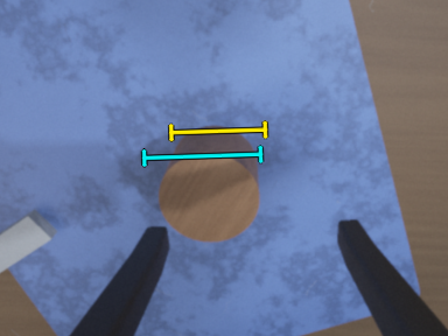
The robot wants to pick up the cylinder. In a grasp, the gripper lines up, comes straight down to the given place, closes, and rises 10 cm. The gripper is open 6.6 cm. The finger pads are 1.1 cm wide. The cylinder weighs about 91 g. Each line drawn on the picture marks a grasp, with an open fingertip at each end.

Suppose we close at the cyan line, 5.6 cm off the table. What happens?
The fingers miss it, and close on air.
